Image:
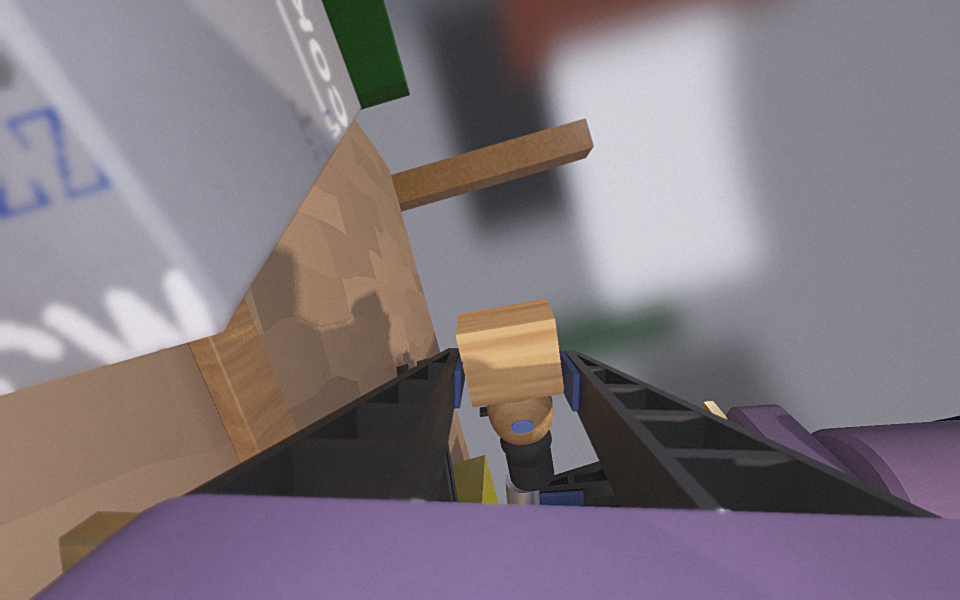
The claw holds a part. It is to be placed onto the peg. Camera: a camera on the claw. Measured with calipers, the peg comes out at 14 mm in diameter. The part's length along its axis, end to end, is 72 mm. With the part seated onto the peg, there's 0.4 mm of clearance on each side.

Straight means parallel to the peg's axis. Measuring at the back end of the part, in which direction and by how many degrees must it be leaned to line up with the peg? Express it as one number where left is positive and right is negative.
-5.7°
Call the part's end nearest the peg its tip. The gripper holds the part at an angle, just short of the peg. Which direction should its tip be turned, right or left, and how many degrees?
Left, 5.7 degrees
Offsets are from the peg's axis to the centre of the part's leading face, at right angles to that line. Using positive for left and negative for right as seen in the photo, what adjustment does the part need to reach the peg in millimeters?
+4.2 mm
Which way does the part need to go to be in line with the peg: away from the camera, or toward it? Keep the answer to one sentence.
It needs to go away from the camera.
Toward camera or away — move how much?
1.7 mm away from the camera.
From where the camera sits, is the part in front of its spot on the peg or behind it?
in front
